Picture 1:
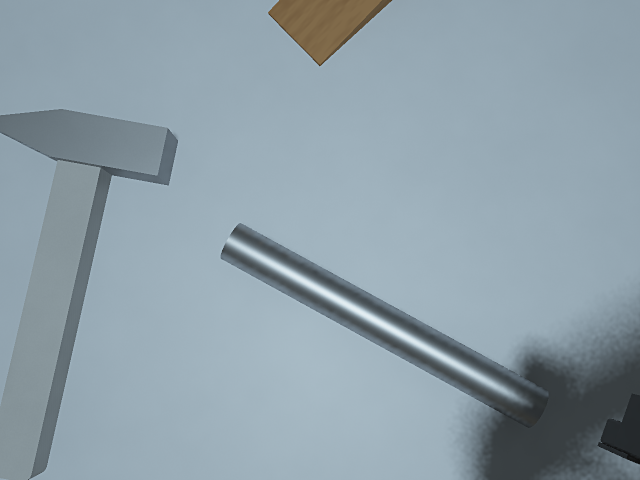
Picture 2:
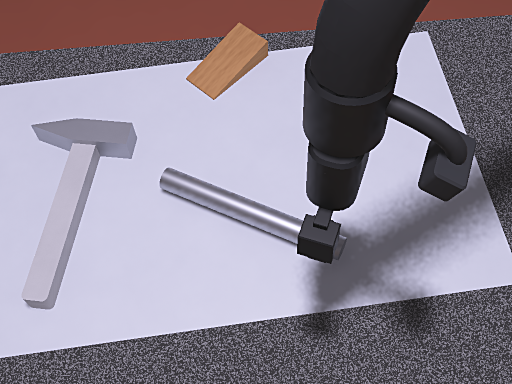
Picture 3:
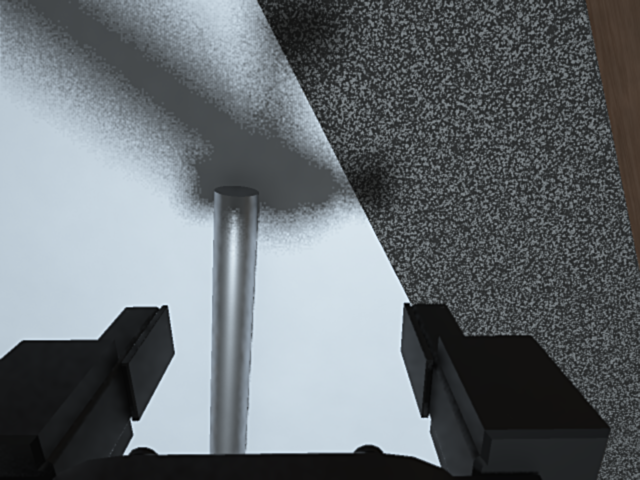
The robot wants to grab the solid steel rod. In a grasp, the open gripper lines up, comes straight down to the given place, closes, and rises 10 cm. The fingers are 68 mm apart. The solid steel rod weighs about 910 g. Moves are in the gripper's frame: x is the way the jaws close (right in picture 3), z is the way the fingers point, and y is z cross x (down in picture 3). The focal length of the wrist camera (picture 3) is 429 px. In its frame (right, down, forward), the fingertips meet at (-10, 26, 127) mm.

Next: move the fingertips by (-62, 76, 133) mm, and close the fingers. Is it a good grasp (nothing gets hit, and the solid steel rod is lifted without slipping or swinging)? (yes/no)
no

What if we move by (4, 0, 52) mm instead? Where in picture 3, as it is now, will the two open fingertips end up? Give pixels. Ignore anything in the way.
(222, 261) and (388, 259)

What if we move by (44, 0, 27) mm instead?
(320, 287) and (511, 285)
